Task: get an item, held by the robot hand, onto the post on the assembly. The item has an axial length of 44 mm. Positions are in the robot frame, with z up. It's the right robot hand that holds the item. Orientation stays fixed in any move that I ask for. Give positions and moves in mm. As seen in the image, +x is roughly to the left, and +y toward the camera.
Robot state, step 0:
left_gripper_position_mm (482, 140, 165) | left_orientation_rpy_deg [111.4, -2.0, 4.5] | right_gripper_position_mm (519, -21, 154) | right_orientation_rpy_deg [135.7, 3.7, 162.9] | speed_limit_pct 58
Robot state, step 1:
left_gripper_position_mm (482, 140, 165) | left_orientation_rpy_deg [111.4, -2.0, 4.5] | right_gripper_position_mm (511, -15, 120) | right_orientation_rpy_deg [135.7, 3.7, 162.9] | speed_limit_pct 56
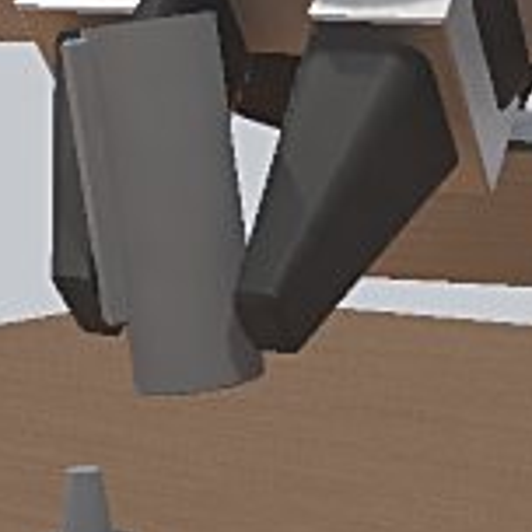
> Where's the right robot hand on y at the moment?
-15 mm
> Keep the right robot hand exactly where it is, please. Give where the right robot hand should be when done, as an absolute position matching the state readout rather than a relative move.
(511, -15, 120)
